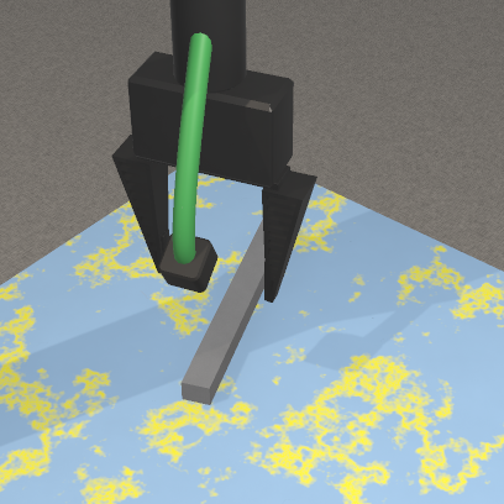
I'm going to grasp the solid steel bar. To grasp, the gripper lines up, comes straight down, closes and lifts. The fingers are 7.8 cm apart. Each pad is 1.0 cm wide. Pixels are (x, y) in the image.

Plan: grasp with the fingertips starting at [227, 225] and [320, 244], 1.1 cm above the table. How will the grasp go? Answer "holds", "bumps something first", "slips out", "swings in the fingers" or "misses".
swings in the fingers
